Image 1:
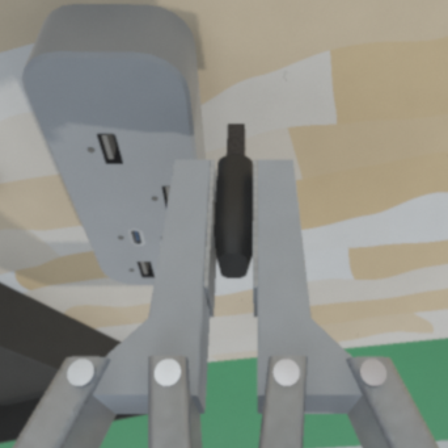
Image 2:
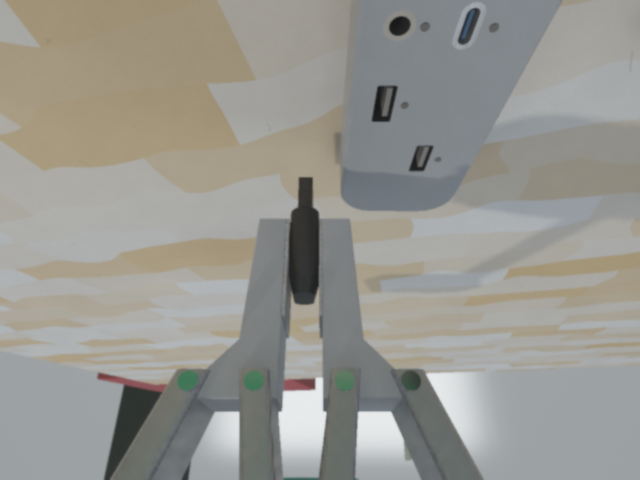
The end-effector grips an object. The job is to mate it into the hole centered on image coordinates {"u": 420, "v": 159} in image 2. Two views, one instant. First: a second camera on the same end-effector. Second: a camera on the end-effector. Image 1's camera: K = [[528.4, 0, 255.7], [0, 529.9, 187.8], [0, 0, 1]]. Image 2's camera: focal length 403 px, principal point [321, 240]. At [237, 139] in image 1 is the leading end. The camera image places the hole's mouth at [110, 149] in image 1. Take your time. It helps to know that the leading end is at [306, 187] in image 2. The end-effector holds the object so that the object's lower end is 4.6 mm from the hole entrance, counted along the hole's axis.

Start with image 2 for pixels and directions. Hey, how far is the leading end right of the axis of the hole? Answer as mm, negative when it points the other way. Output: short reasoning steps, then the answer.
Leading end at [306, 187], hole at [420, 159]
Gap along the axis ≈ 4.6 mm
Pushed straight in, it lands at [306, 175]
Its miss has a component of 114.7 px left
Scale that way ≈ 3.1 px/mm
Offset = 114.7 / 3.1 = 37.0 mm
Answer: -37.0

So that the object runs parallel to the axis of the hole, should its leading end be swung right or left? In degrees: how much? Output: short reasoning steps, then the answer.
Leading end at [306, 187]
30 mm back along its center line: [304, 271]
If it were straight, that would be at [304, 271]
The difference has a component of 0.0 px left
At about 3.35 px/mm, that's 0.0 / 3.35 = 0.0 mm
Its rear end leans asin(0.0 / 30) = 0° that way
Answer: 0 degrees

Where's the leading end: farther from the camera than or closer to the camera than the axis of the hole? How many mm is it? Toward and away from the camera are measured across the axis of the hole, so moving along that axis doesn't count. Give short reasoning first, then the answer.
Image 2: leading end at [306, 187], hole at [420, 159]
Image 1: leading end at [237, 139], hole at [110, 149]
Let g be the gap along the axis, d the offset away from image 2's camera, and s the offset to the right in image 2
s ≈ -37.0 mm
In image 2 it looks 2.4 mm out along the axis: 0.8 g + 0.6 d + 0.11 s = 2.4
In image 1 it looks -10.3 mm out along the axis: 0.75 g - 0.58 d + 0.3 s = -10.3
Solving: g = 4.6 mm, d = 4.6 mm
Answer: farther, 4.6 mm
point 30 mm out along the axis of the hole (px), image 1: [89, 238]
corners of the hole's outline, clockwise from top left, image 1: [96, 133], [115, 133], [123, 164], [105, 164]
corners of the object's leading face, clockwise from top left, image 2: [298, 176], [312, 176], [313, 197], [300, 197]
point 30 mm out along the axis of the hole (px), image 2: [432, 244]
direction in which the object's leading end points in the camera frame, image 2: [0.00, -0.89, 0.46]
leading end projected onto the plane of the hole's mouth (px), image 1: [237, 126]

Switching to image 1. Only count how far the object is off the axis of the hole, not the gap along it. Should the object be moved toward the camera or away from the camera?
away from the camera

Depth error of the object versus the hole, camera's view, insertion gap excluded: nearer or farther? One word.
nearer
